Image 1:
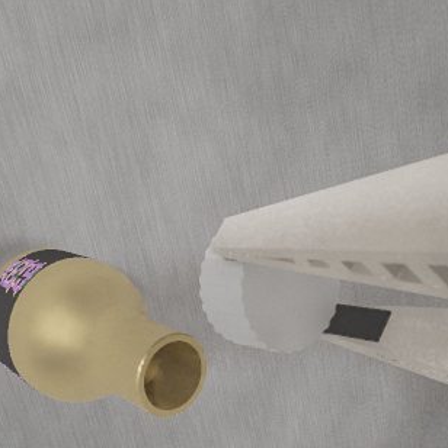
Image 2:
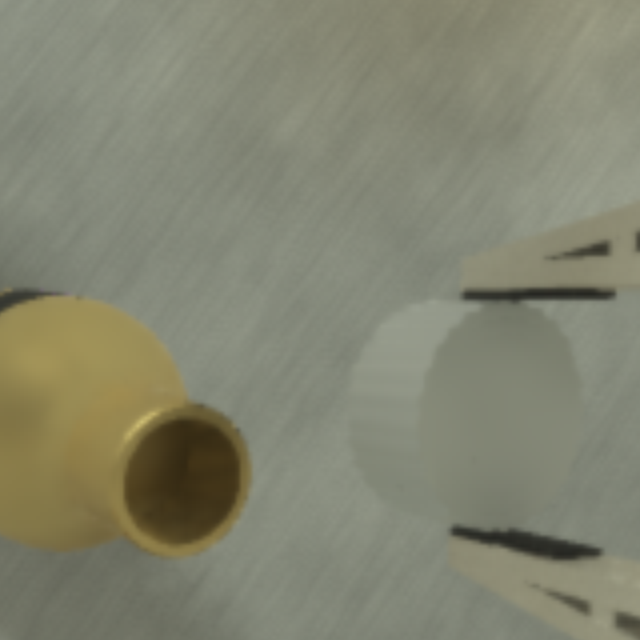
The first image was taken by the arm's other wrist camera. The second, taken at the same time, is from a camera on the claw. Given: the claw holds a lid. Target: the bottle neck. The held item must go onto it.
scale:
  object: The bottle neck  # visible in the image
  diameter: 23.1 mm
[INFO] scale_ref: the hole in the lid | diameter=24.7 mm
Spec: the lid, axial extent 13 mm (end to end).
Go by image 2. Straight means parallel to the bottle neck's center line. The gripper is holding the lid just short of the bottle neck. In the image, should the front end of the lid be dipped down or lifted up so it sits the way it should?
up
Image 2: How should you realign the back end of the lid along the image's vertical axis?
Tilt it down
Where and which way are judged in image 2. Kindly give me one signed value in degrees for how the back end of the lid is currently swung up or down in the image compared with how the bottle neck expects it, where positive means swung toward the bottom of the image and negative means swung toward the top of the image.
-5°
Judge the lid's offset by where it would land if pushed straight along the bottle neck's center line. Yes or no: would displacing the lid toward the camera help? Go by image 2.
Yes
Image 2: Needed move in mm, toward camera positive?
20.3 mm
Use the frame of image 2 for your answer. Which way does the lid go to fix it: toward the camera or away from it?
Toward the camera, 20.3 mm.
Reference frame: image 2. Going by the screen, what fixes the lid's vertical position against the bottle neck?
Bring it lower
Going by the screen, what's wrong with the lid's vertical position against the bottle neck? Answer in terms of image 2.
It's high
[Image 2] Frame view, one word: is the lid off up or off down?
up
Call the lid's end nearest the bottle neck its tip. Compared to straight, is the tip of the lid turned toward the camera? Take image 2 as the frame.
Yes
